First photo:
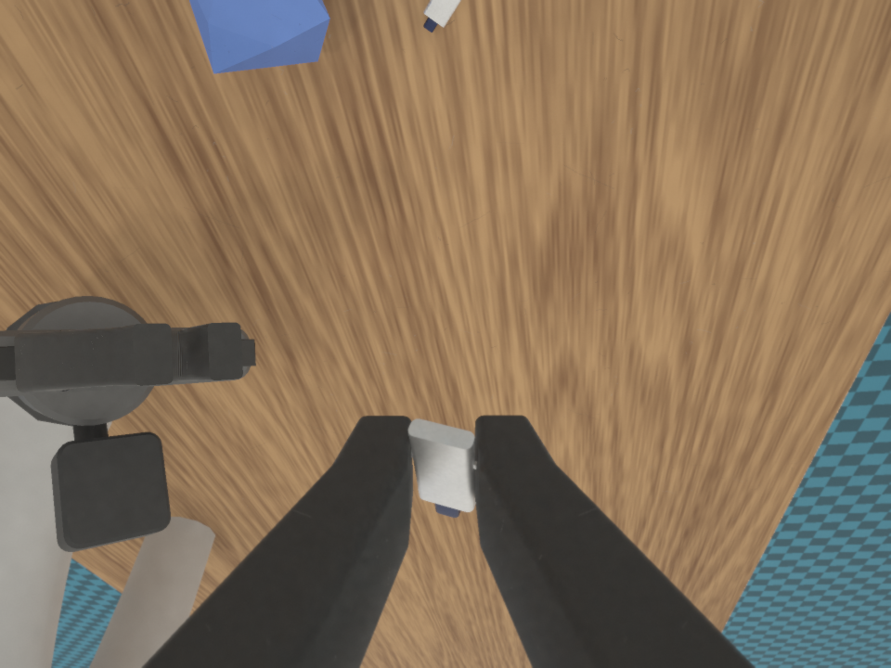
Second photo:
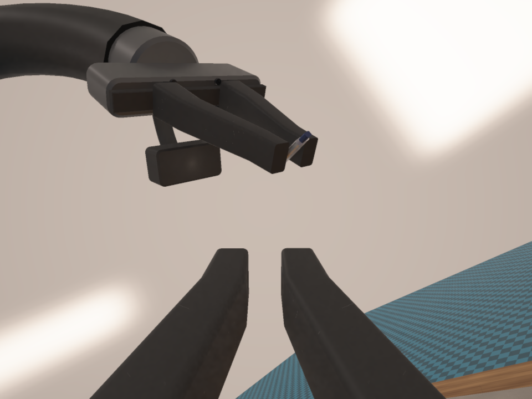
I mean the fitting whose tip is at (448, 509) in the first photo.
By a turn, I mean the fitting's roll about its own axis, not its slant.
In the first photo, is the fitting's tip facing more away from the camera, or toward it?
Away
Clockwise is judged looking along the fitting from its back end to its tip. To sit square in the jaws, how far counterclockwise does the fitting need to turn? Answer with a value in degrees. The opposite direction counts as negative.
+18
